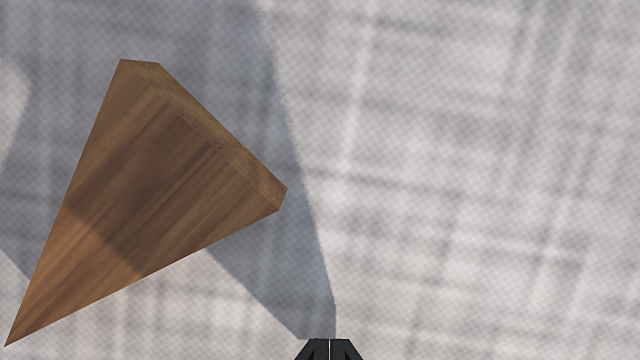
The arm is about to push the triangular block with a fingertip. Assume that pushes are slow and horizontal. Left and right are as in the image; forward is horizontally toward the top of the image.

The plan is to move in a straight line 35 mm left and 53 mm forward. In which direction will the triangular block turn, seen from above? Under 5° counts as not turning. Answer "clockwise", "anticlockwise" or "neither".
anticlockwise
